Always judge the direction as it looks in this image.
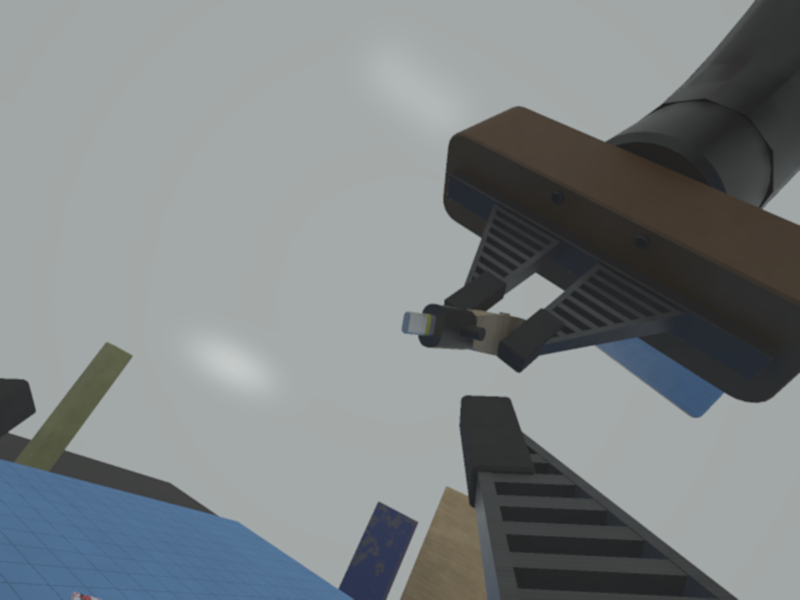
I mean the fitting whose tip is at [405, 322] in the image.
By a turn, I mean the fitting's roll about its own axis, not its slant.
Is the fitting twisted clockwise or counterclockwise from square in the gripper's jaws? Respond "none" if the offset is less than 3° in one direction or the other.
Counterclockwise
